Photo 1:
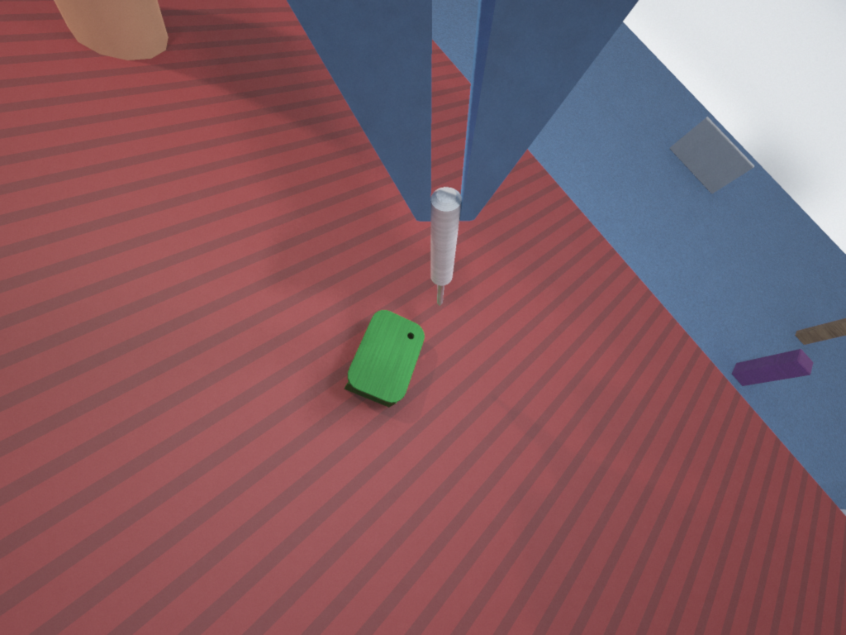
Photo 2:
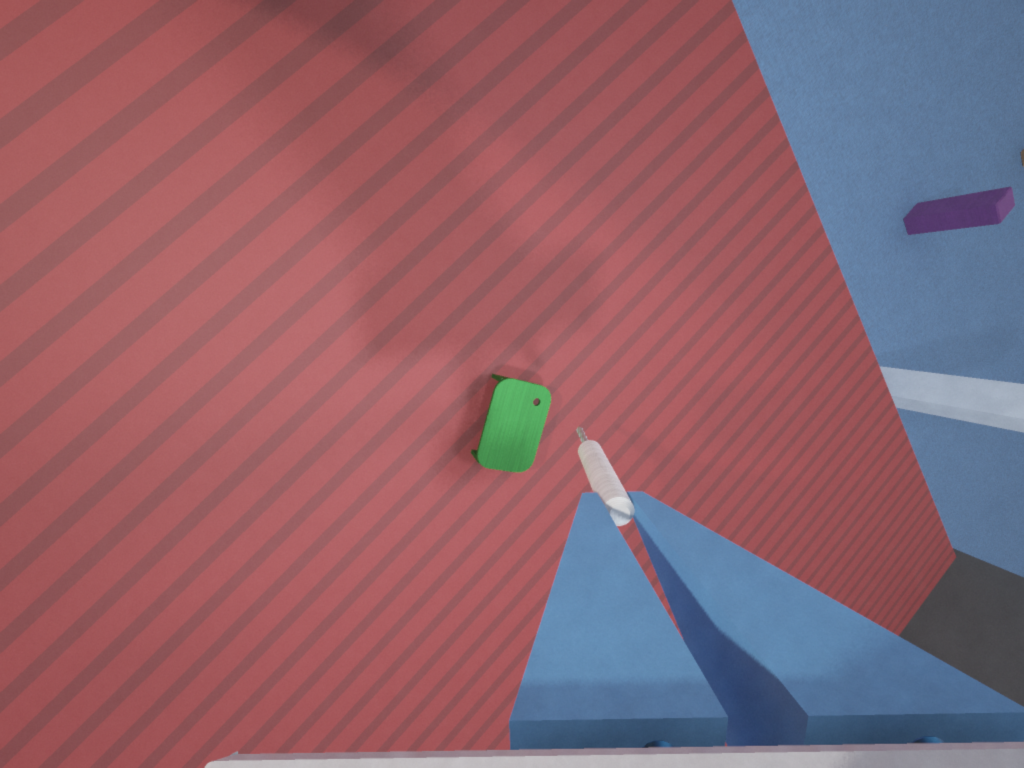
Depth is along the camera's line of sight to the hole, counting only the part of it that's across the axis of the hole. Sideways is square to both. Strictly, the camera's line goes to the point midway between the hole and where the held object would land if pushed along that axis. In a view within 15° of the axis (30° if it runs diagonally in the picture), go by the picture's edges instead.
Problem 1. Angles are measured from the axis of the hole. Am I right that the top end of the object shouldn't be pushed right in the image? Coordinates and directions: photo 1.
No
